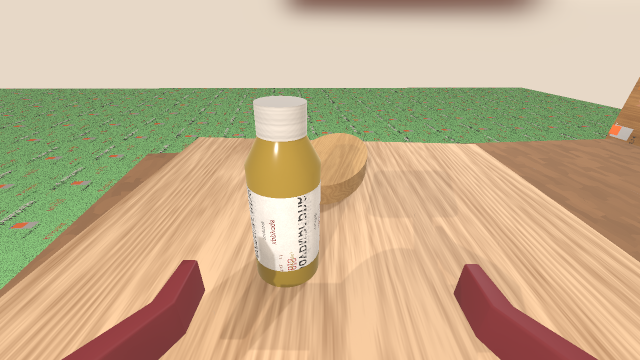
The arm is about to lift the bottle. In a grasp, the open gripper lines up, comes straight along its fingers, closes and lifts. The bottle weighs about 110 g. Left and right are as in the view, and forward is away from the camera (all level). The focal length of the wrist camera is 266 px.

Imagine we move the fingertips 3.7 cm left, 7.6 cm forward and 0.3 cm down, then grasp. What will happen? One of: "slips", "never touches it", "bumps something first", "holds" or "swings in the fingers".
holds

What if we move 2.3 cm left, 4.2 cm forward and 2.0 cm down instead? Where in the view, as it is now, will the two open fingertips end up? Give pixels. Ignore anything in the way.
(196, 243) and (376, 246)

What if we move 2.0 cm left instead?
(152, 275) and (410, 279)

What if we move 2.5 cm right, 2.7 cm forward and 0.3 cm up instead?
(272, 228) and (484, 231)

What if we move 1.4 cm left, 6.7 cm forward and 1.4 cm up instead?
(217, 171) and (391, 174)
